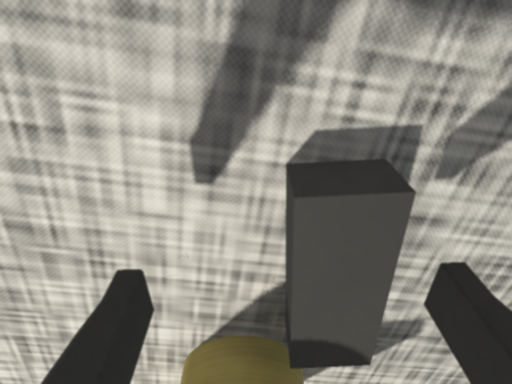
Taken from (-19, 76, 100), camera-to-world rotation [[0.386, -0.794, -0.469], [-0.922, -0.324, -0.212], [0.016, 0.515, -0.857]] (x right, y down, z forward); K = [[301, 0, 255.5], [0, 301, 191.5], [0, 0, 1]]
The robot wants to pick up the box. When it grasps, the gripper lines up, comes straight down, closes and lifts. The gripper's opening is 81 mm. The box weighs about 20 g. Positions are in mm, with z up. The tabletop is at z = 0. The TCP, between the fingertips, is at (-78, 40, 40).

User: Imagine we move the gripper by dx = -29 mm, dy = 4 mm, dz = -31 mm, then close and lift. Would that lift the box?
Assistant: No
